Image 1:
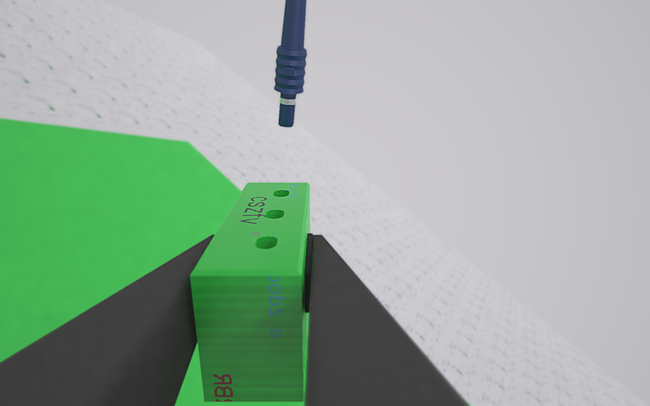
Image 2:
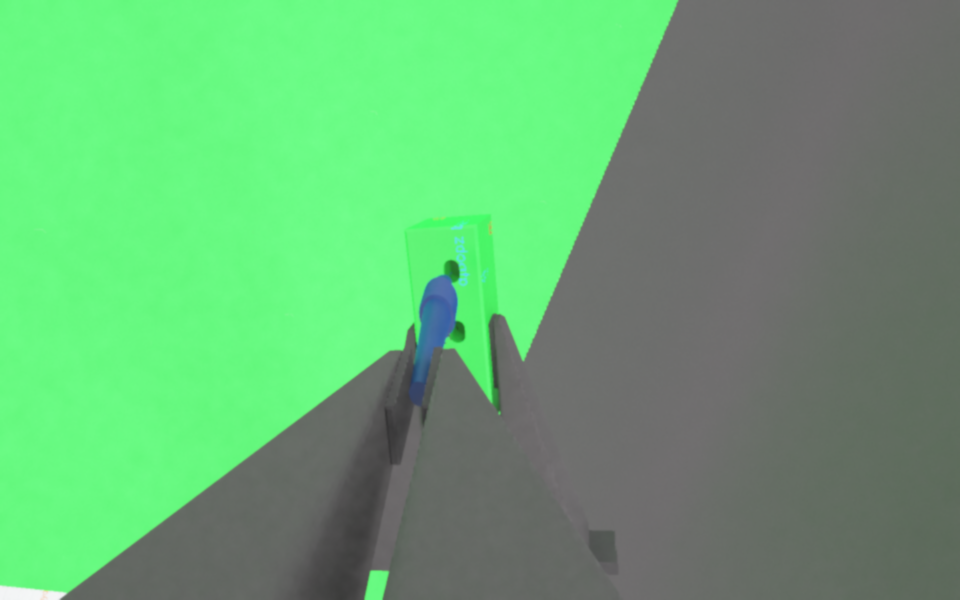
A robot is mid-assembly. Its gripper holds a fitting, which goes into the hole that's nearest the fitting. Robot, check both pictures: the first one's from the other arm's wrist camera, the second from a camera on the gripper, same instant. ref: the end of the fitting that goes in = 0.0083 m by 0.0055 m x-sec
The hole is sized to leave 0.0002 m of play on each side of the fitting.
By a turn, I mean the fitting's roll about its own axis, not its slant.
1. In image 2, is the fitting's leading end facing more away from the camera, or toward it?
Away

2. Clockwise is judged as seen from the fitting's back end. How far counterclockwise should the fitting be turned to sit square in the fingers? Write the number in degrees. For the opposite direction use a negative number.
-3
